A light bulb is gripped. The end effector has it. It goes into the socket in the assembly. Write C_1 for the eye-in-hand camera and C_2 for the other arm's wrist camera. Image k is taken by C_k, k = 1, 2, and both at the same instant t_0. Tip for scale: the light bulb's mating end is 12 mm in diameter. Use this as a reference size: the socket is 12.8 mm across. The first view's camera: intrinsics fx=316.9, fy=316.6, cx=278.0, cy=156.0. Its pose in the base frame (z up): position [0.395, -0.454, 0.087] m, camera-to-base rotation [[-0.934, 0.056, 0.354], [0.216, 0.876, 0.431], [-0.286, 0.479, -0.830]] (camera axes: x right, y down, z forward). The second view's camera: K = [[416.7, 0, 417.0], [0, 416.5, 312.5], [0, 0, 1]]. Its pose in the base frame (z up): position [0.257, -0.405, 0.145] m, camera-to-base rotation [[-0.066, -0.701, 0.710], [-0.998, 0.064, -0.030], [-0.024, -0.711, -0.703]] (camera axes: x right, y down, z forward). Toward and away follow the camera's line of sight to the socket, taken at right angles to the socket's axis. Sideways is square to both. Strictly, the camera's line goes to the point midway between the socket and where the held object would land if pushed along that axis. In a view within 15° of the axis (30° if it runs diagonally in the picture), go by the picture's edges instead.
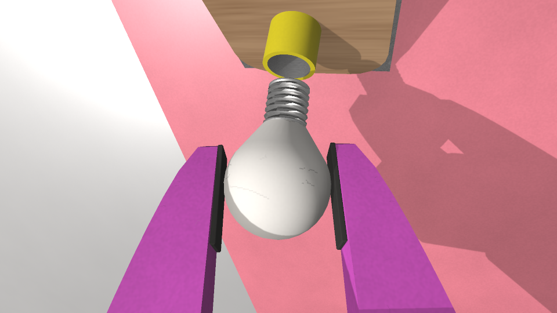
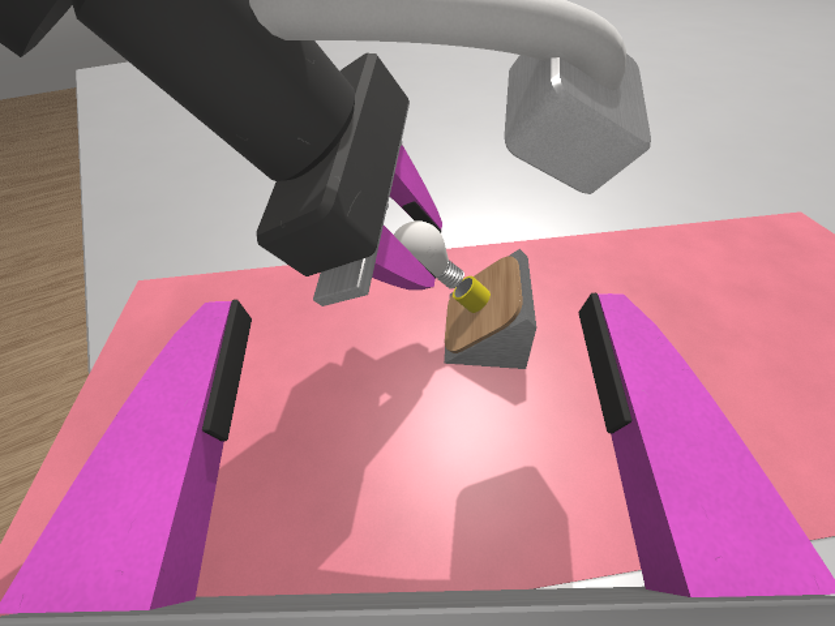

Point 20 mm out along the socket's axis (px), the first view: (277, 130)
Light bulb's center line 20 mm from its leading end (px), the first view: (281, 155)

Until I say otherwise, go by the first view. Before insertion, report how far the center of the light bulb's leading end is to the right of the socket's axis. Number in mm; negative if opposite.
1.2

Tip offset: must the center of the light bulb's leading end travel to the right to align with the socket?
No
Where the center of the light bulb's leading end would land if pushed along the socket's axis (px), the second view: (465, 288)

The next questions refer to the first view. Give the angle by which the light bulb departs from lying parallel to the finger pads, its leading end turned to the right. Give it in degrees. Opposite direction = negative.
8

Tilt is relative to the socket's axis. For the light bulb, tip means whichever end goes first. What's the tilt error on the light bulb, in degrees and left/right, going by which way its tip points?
3° left

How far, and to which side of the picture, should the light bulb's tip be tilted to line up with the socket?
3° to the right
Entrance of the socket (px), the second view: (463, 287)

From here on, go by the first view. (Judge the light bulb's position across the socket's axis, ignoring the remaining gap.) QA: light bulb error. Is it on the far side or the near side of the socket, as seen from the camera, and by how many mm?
Near side, 2.2 mm

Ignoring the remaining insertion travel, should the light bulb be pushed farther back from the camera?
Yes.
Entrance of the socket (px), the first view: (288, 67)
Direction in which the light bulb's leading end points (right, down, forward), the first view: [0.12, -0.96, 0.24]
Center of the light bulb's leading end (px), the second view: (456, 280)
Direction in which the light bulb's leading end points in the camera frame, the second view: [0.73, 0.51, 0.45]
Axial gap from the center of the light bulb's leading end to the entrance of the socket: 7.4 mm

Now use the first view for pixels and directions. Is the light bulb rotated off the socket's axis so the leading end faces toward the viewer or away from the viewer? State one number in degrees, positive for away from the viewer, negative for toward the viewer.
0
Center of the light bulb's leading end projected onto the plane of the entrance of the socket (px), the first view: (293, 63)
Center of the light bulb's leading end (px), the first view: (289, 87)
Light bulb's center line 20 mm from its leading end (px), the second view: (428, 258)
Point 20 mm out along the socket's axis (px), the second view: (437, 265)
